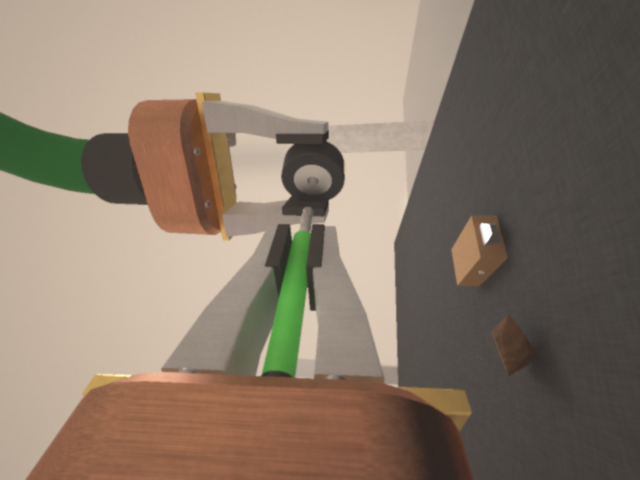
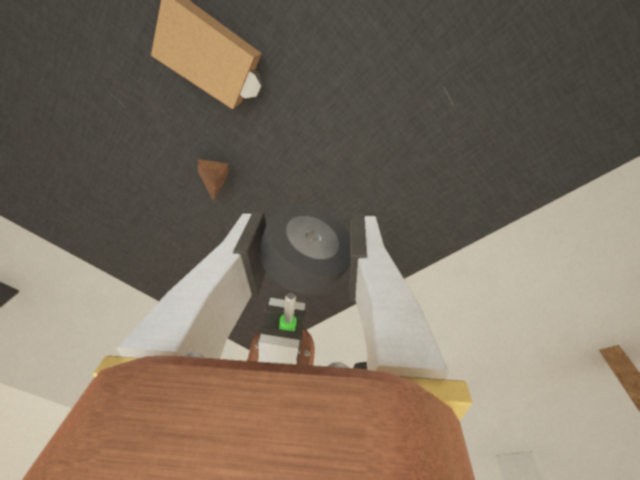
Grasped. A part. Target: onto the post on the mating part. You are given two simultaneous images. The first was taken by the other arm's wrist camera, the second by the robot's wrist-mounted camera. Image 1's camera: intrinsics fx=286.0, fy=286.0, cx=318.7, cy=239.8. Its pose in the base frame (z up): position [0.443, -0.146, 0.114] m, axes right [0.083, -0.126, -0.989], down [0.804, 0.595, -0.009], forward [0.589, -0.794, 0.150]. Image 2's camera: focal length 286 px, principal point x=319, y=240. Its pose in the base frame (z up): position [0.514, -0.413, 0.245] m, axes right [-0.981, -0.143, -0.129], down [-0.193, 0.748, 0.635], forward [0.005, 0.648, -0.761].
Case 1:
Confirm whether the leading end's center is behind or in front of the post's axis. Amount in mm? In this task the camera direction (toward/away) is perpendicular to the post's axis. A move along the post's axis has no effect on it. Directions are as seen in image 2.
in front, 0.2 mm
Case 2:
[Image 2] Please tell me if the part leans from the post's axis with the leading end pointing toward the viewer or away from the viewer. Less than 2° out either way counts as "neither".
neither
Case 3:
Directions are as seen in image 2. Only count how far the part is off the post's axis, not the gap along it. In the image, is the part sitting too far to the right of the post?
Yes
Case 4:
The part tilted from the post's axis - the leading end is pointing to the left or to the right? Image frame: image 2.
left
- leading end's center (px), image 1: x=312, y=180
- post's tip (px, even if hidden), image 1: x=308, y=210
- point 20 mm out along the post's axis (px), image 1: x=311, y=194
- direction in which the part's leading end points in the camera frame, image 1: [-0.05, 0.78, -0.62]
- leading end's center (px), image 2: x=300, y=257
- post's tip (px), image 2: x=290, y=296
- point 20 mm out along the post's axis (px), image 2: x=293, y=274
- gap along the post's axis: 33.6 mm
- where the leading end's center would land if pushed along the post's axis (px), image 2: x=295, y=297
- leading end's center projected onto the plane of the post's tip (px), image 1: x=307, y=206
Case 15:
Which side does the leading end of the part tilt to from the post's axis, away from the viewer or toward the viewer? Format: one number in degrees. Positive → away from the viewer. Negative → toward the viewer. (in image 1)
14.8
